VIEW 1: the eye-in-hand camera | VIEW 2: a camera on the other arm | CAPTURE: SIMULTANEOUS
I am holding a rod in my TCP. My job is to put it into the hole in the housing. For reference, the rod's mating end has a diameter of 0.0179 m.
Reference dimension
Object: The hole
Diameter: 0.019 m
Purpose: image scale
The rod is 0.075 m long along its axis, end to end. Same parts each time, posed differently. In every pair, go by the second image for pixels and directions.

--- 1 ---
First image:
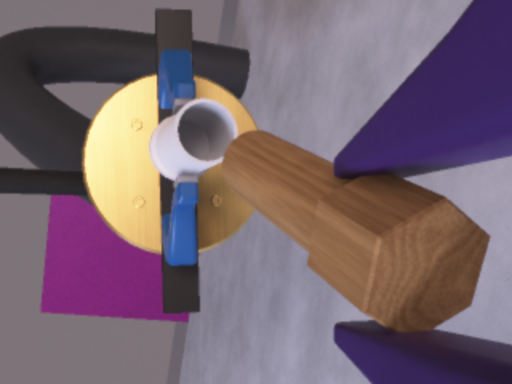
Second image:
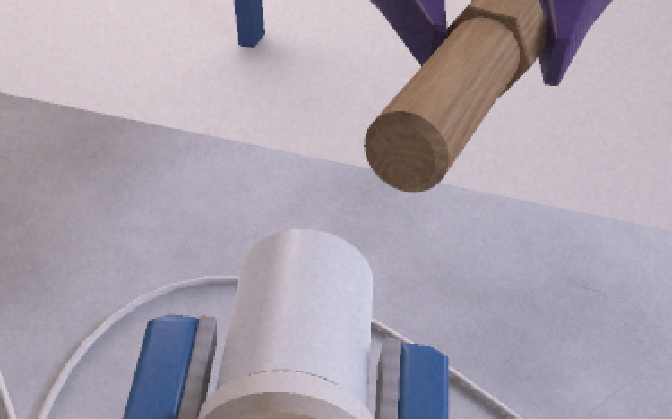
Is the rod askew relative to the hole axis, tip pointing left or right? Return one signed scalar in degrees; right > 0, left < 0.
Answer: -21
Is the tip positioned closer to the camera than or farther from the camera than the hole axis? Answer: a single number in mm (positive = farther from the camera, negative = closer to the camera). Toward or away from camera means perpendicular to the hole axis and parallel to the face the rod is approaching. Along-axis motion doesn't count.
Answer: 2
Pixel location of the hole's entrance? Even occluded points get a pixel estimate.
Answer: (306, 281)
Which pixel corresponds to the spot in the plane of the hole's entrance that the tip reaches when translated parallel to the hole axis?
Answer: (401, 294)

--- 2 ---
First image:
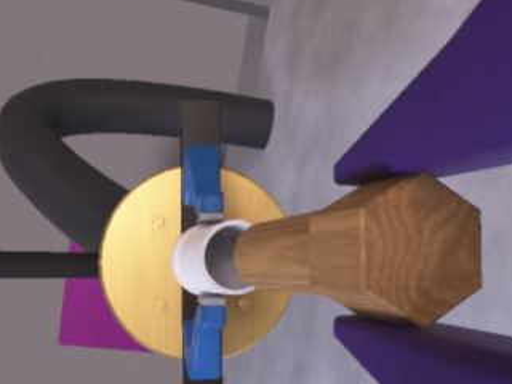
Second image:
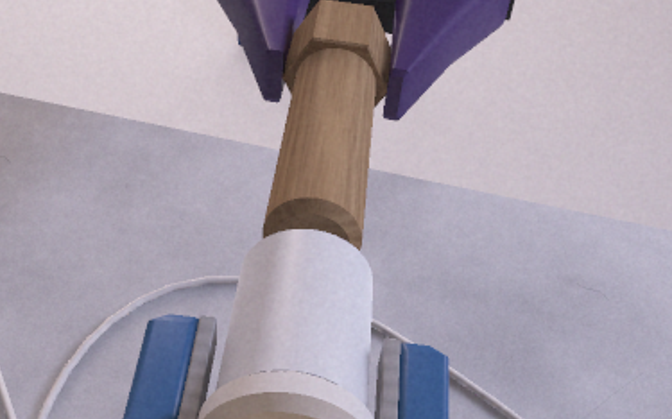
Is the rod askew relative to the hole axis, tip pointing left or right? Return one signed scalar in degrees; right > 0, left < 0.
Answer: -1
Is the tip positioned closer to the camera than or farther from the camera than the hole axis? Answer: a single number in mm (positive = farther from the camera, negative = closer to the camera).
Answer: 4
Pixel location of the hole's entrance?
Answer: (306, 281)
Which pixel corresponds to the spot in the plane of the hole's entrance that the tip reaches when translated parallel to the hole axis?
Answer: (304, 297)

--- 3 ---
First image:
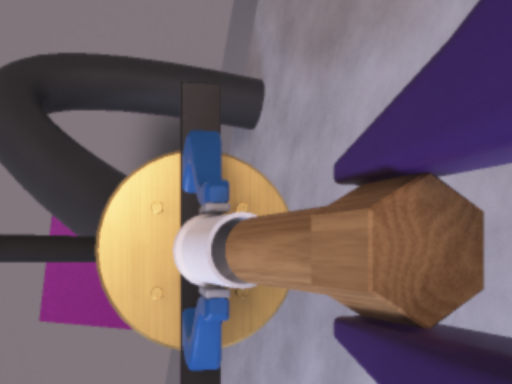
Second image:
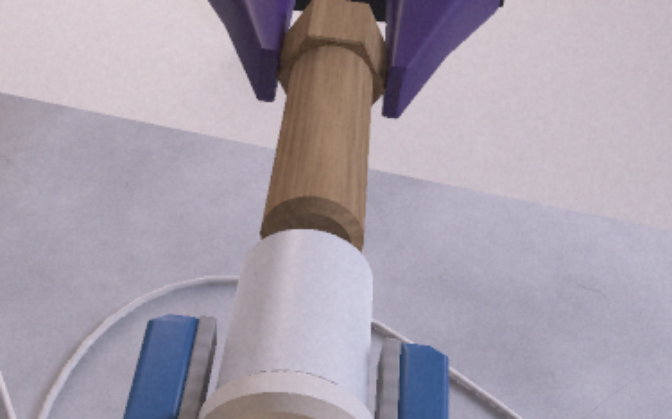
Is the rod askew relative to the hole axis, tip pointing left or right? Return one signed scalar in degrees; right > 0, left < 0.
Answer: 0
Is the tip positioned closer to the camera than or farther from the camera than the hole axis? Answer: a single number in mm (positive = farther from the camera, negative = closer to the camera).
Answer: 0
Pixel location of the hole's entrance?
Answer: (306, 281)
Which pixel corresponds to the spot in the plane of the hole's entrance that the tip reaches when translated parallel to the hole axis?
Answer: (306, 281)

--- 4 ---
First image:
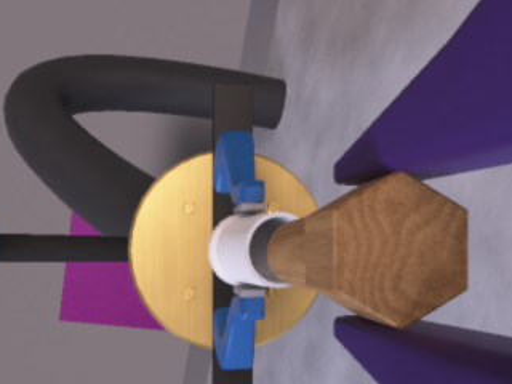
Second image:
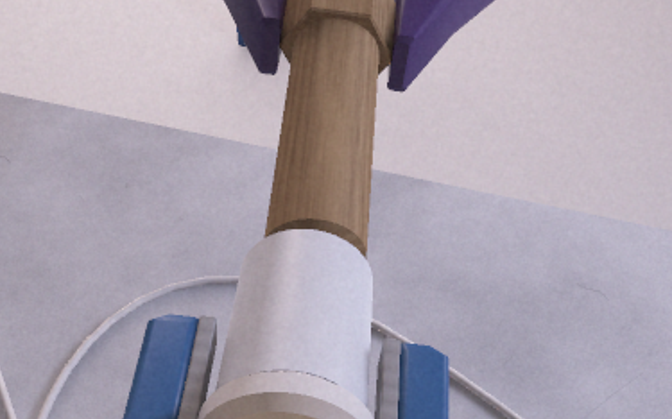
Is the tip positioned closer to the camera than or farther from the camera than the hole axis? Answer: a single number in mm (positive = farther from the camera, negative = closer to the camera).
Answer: 2
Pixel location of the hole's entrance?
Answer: (306, 281)
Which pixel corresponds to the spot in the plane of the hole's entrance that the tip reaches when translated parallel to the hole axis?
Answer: (310, 291)
